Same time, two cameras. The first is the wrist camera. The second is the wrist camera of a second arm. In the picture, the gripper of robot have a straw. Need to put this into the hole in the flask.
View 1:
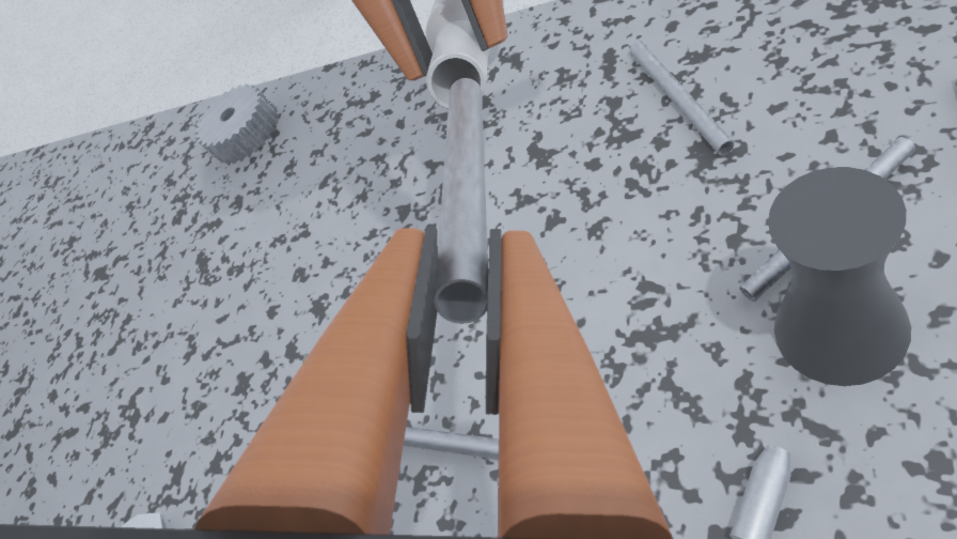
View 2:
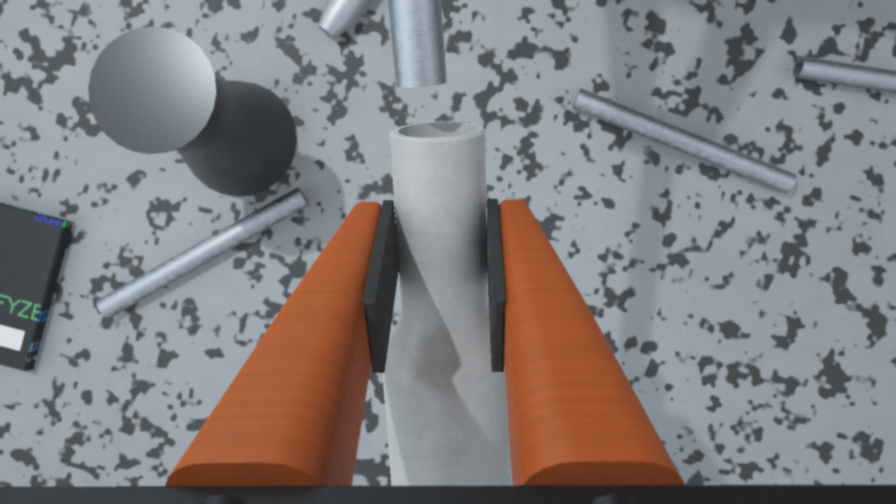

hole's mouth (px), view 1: (456, 82)
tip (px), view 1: (465, 94)
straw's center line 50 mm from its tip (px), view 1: (464, 185)
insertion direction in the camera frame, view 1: [0.02, -0.56, 0.83]
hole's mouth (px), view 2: (437, 129)
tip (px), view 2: (421, 84)
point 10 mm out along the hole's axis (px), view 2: (434, 65)
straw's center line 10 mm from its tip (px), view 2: (416, 17)
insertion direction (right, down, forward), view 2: [0.03, 0.93, 0.36]
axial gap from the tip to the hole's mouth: 7 mm
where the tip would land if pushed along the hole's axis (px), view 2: (423, 128)
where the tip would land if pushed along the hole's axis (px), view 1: (466, 84)
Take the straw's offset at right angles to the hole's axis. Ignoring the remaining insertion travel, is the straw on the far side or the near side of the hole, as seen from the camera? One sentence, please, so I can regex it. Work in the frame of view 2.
It is on the far side.
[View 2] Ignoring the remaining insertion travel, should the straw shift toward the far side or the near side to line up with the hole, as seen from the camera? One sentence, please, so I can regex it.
It should shift toward the near side.
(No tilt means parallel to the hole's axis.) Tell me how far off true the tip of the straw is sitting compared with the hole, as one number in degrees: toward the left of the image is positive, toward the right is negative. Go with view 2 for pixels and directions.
-2°
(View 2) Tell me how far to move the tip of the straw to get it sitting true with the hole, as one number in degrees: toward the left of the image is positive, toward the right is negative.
2°
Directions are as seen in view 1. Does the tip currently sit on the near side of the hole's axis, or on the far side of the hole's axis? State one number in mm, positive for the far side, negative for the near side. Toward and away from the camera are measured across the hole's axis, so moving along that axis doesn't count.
0
